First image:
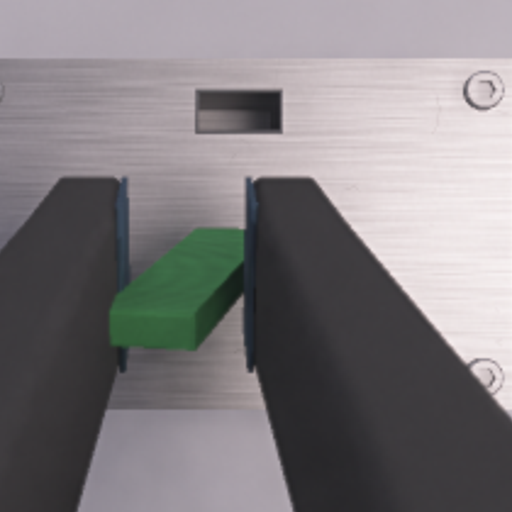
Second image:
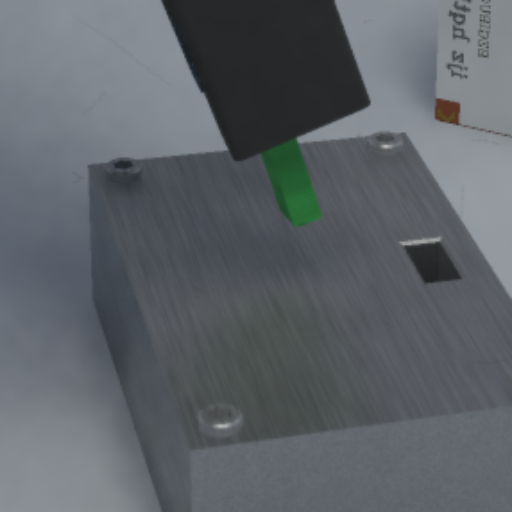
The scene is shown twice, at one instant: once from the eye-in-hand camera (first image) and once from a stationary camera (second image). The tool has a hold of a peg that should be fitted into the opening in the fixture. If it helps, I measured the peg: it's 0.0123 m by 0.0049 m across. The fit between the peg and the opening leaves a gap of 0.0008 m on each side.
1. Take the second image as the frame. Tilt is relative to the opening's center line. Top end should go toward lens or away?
toward
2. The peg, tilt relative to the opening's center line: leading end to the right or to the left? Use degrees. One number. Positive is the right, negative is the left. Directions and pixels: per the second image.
19
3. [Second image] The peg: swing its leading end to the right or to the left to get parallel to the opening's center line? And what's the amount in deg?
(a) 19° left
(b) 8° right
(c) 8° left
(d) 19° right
a
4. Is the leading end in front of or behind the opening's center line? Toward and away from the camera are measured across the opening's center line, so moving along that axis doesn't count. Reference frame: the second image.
In front
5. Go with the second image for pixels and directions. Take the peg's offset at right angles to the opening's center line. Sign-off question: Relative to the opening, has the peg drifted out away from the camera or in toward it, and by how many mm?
In toward the camera, 5 mm
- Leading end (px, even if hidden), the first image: [235, 242]
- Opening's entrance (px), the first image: [239, 111]
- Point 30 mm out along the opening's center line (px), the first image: [247, 83]
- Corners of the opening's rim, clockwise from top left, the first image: [198, 92], [280, 92], [280, 130], [198, 130]
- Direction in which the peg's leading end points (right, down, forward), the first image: [0.27, -0.26, 0.93]
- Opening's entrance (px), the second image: [432, 260]
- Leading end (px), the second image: [301, 216]
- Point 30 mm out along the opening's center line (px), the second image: [438, 99]
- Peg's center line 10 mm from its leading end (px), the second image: [283, 160]
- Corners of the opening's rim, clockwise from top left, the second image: [403, 243], [439, 238], [463, 277], [425, 281]
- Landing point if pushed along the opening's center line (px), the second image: [301, 272]
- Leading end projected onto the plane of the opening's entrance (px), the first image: [232, 244]
